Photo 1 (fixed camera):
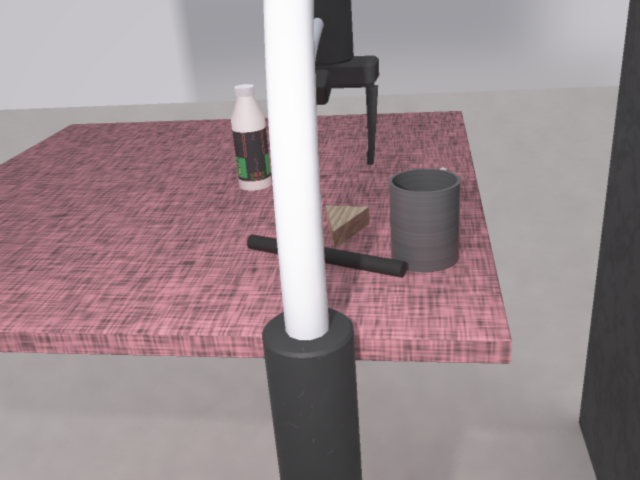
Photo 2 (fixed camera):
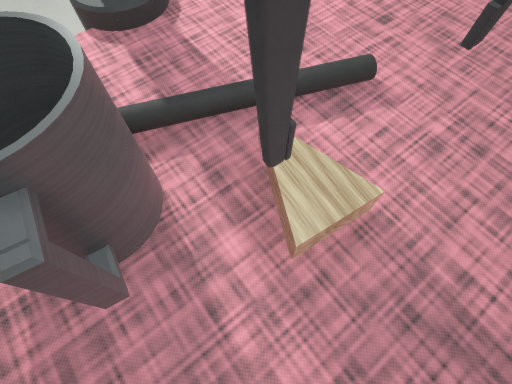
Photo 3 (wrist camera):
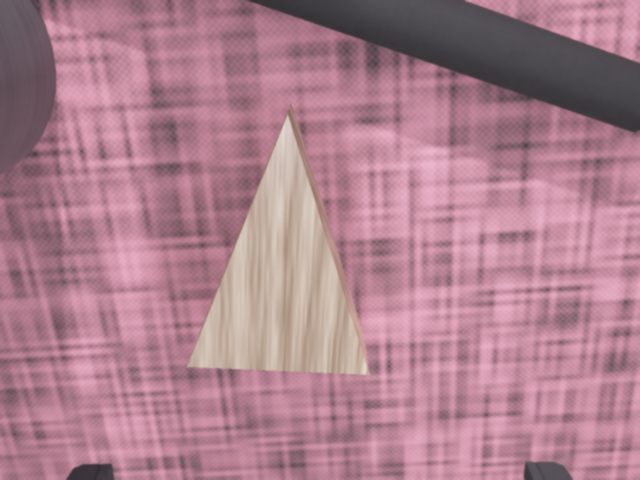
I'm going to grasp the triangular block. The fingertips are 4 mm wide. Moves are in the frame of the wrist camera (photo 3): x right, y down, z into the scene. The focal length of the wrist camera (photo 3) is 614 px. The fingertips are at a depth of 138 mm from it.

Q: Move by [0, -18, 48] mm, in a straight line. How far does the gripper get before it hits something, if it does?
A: All the way

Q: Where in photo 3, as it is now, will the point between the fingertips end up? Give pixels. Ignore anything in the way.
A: [318, 348]

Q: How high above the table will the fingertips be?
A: 39 mm

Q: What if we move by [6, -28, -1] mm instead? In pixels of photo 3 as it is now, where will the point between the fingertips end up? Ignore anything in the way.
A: [344, 345]

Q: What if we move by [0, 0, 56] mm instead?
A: [319, 403]

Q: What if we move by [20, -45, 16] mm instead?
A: [397, 266]

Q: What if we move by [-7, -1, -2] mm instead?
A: [287, 469]

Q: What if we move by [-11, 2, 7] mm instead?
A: [273, 468]

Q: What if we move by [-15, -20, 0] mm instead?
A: [252, 378]

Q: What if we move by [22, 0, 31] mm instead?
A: [399, 426]
